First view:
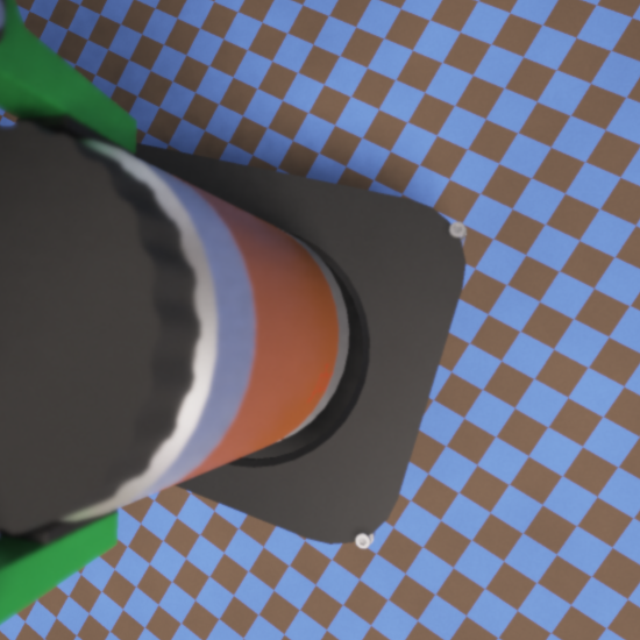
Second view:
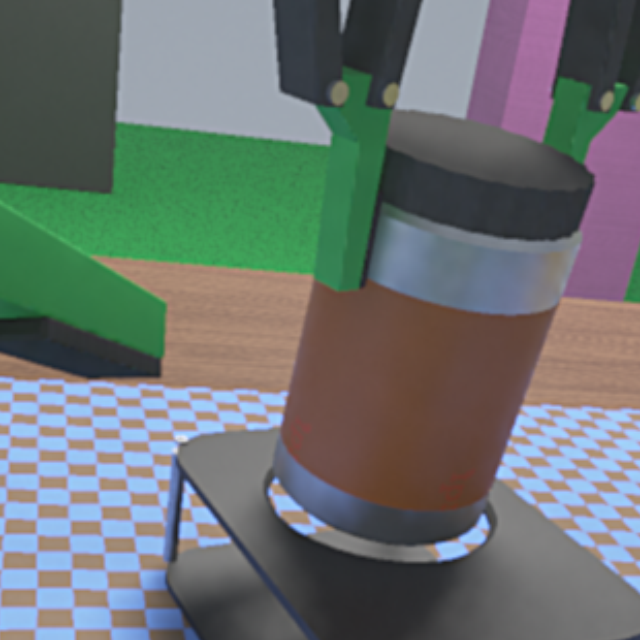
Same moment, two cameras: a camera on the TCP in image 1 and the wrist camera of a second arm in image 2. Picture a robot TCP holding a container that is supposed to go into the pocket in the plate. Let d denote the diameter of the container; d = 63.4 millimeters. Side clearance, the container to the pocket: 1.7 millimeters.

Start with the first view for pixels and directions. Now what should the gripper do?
Tilt the container's back end 6° nearer to the camera, pivoting on its leading end. Shift the container 3.2 mm toward the bottom of the picture. Then guide it straight in.
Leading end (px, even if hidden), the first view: (240, 335)
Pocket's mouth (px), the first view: (246, 346)
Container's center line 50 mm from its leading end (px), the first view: (152, 332)
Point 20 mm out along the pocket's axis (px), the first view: (225, 346)
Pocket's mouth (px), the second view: (380, 498)
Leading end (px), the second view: (376, 487)
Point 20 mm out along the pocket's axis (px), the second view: (392, 438)
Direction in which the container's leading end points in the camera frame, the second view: [-0.20, 0.81, 0.55]
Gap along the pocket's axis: 4.9 mm
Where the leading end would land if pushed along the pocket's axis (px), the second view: (373, 501)
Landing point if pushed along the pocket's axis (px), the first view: (245, 335)
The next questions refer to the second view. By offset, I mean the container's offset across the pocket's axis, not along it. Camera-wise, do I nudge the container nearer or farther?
farther
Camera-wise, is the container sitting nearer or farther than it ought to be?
nearer
